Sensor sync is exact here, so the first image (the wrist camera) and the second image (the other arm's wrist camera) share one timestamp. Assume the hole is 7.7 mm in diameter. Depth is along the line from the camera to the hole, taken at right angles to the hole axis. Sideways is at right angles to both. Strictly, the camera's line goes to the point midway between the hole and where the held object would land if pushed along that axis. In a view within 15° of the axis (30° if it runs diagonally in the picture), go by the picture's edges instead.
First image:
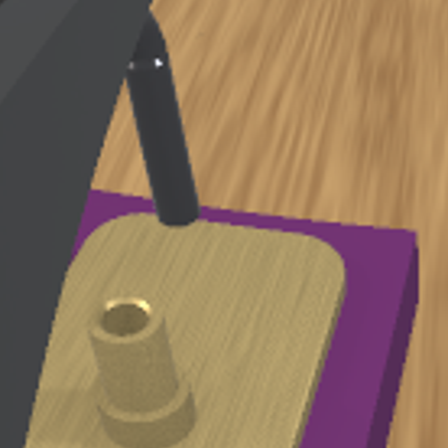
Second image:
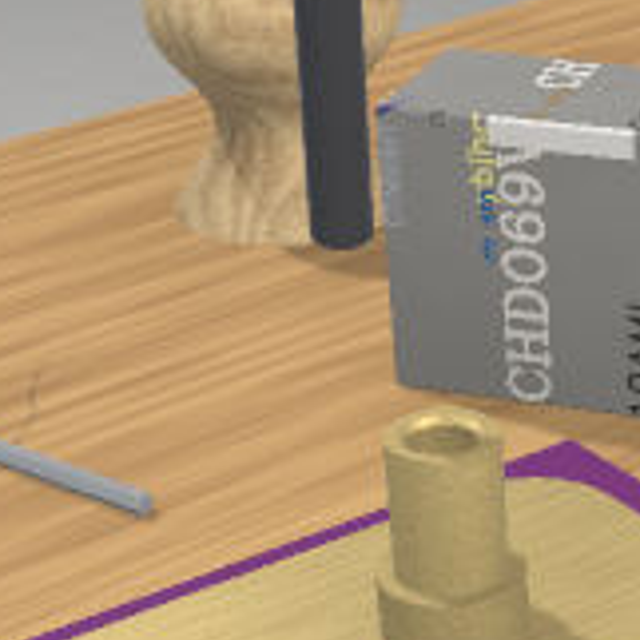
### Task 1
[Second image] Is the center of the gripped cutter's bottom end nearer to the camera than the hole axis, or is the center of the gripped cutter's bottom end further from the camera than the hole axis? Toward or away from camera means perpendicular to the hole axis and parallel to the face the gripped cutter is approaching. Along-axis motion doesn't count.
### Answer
Further
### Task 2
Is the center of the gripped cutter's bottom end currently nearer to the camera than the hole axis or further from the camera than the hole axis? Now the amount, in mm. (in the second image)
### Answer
Further, 7.6 mm
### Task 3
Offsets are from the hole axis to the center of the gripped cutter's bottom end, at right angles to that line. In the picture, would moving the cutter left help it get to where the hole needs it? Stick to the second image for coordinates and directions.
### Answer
No
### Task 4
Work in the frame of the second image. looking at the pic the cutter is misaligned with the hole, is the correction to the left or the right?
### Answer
to the right
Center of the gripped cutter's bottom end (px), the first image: (179, 217)
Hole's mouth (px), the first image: (124, 316)
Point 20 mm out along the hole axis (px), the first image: (103, 220)
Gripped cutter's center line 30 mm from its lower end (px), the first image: (142, 42)
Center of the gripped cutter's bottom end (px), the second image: (342, 239)
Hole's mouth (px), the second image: (442, 434)
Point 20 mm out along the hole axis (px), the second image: (431, 261)
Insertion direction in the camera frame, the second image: [-0.01, 0.86, 0.51]
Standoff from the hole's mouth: 19.8 mm
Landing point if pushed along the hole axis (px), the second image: (357, 408)
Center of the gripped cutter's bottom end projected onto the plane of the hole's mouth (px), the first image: (196, 312)
